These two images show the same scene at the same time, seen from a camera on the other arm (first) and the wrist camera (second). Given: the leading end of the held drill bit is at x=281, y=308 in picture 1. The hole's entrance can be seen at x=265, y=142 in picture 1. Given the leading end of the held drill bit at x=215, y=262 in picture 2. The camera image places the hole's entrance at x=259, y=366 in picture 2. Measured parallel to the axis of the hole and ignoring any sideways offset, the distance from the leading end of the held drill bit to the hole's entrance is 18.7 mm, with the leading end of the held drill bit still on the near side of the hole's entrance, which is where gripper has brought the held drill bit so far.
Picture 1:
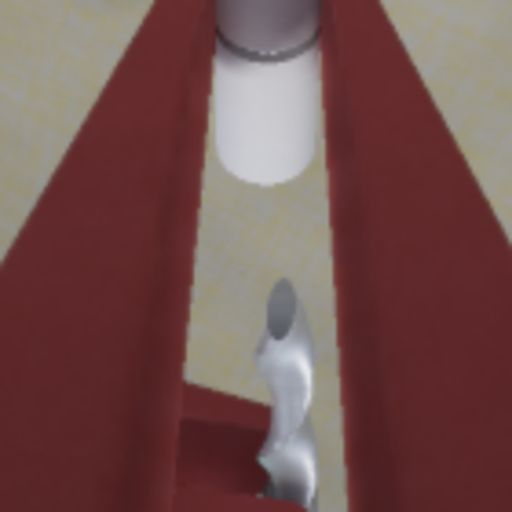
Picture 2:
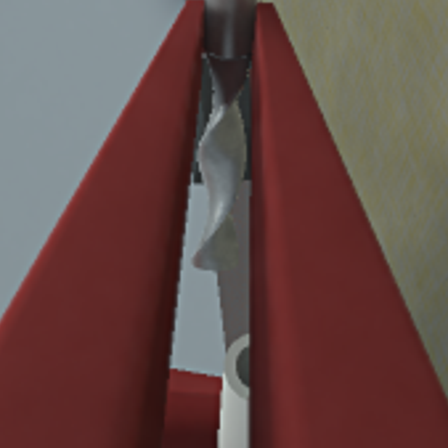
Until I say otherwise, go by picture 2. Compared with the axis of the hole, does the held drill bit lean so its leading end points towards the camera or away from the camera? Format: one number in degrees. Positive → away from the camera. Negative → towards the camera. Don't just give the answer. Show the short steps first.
Leading end at x=215, y=262
30 mm back along its center line: x=224, y=106
If it were straight, that would be at x=224, y=112
The difference has a component of 5.6 px away from the camera
At about 3.73 px/mm, that's 5.6 / 3.73 = 1.5 mm
Its tail end leans asin(1.5 / 30) = 3° that way, so its leading end points towards the camera
Answer: -3
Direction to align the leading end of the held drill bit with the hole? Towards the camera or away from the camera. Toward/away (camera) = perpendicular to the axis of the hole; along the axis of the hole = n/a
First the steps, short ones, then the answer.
Picture 2: leading end at x=215, y=262, hole at x=259, y=366
Picture 1: leading end at x=281, y=308, hole at x=265, y=142
Let g be the gap along the axis, d the offset away from picture 2's camera, and s the offset to the right in picture 2
s ≈ -9.2 mm
In picture 2 it looks 13.4 mm out along the axis: 0.63 g + 0.77 d + 0.04 s = 13.4
In picture 1 it looks 2.4 mm across the axis (right is positive): 1.0 d + 0.02 s = 2.4
Solving: g = 18.7 mm, d = 2.6 mm
Answer: towards
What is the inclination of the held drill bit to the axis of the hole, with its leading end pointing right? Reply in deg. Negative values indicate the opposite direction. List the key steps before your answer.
Leading end at x=215, y=262
30 mm back along its center line: x=224, y=106
If it were straight, that would be at x=224, y=112
The difference has a component of 1.0 px left
At about 5.99 px/mm, that's 1.0 / 5.99 = 0.2 mm
Its tail end leans asin(0.2 / 30) = 0° that way
Answer: 0
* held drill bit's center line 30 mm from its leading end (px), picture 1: x=287, y=452
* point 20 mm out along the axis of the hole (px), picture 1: x=263, y=249
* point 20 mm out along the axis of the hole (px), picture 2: x=267, y=273
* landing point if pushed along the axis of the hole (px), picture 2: x=209, y=348
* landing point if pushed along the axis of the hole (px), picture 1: x=284, y=205
